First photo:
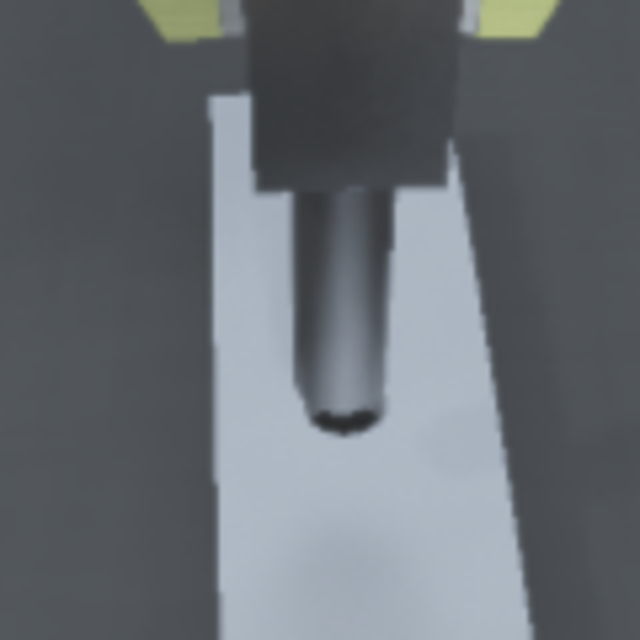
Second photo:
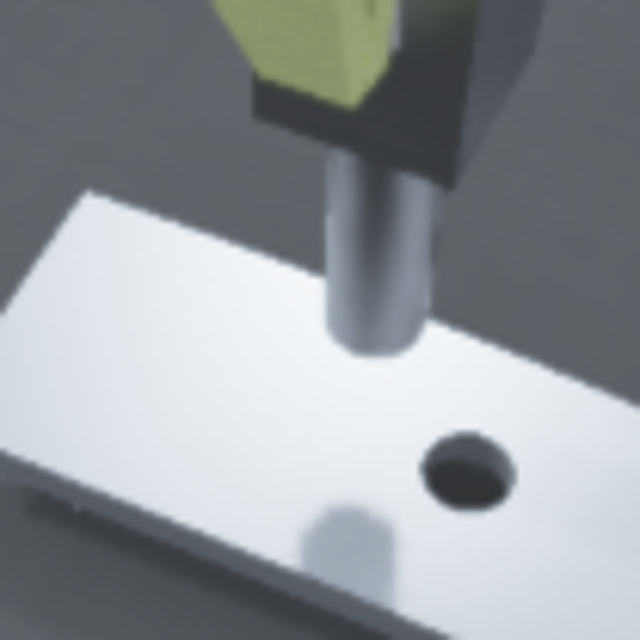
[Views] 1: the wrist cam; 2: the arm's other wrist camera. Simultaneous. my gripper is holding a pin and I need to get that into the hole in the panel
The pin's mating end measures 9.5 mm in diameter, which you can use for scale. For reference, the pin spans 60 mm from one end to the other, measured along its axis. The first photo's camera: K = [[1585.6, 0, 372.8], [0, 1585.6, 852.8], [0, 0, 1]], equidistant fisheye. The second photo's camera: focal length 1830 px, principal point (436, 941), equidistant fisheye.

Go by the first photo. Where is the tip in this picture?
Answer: (339, 378)
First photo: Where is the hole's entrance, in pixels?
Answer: (345, 404)
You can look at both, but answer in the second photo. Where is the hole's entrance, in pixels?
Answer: (468, 472)
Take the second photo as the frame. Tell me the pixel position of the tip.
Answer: (375, 317)
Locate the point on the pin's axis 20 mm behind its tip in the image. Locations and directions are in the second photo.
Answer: (387, 183)
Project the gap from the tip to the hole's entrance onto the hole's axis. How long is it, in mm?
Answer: 17.6 mm
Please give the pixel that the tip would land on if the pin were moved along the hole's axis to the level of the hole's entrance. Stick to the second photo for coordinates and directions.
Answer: (363, 418)
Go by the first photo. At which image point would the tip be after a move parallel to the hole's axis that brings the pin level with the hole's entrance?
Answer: (342, 483)
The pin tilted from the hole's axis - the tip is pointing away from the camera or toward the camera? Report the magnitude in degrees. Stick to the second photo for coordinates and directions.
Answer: 2° away
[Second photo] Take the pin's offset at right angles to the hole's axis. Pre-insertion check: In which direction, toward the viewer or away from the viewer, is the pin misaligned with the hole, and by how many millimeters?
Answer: Away from the viewer, 4.2 mm
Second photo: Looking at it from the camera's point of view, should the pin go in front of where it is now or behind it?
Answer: front
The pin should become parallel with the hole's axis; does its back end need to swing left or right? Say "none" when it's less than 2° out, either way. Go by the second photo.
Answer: none
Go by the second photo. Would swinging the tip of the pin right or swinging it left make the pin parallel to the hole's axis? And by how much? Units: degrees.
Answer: 1° left
